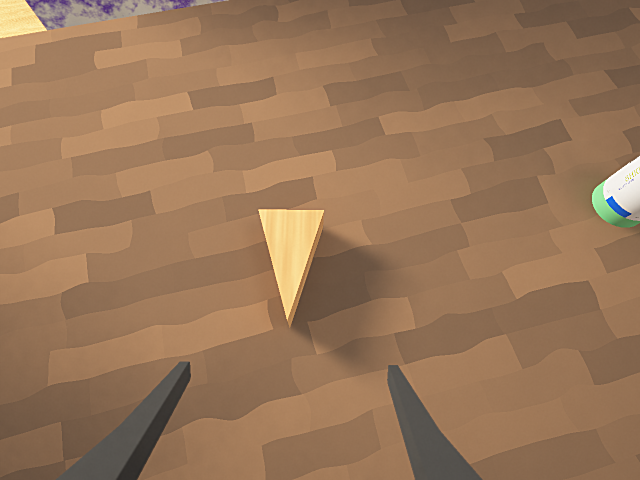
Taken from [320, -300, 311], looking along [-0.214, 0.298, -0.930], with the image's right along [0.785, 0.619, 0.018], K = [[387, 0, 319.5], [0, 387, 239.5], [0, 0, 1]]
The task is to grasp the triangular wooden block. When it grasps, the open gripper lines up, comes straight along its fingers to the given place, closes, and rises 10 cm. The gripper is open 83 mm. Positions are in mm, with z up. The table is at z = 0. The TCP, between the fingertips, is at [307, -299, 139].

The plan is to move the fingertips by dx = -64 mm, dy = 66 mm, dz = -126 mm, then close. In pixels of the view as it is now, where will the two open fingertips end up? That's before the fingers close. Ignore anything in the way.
[238, 259] and [341, 261]

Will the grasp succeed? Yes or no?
Yes
